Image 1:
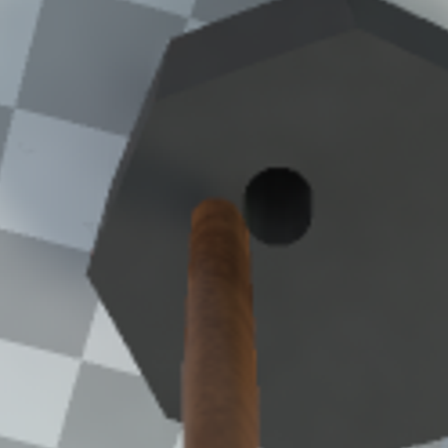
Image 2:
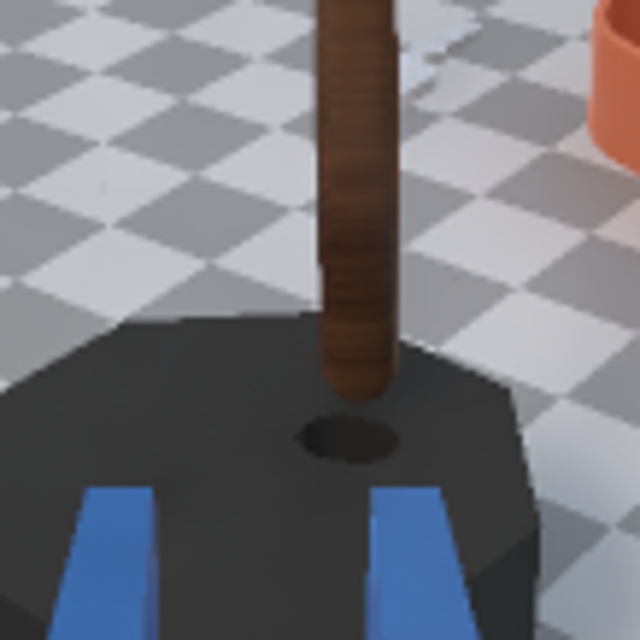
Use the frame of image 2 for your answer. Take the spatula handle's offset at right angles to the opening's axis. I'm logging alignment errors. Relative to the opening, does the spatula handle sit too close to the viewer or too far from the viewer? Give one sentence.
It sits too far from the viewer.

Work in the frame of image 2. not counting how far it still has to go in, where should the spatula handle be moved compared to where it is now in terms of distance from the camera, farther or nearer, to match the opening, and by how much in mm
nearer, 9.0 mm

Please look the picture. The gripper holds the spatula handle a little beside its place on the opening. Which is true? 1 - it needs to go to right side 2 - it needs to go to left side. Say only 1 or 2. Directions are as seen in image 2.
2

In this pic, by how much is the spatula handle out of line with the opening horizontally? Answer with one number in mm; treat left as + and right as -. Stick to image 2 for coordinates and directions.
-1.8 mm

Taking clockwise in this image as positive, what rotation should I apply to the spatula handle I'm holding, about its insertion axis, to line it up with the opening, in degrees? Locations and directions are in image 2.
+23.7°
